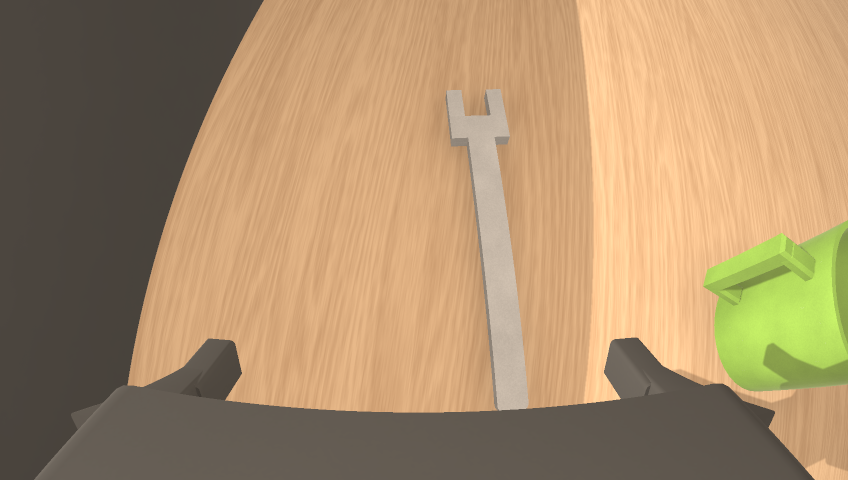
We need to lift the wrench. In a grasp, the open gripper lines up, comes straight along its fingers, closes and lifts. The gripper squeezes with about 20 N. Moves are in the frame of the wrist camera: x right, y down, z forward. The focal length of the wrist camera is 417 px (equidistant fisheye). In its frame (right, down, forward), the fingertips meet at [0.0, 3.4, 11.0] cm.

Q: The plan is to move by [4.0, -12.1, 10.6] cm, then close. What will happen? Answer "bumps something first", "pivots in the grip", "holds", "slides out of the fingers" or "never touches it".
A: never touches it

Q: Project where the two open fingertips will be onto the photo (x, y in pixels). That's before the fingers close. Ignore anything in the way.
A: [398, 81] and [585, 88]
